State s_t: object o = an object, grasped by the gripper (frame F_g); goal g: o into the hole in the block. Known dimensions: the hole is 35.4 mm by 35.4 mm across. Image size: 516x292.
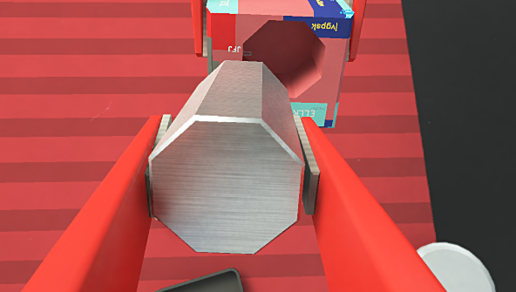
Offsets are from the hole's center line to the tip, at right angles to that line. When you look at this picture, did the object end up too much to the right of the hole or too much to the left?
left

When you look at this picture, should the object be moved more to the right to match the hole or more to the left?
right

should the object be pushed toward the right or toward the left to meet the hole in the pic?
toward the right

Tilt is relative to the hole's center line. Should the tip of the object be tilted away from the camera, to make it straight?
No

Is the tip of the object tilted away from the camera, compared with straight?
Yes

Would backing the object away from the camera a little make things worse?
Yes

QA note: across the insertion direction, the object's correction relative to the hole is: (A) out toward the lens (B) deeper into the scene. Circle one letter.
A

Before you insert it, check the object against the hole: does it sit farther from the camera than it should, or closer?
Farther
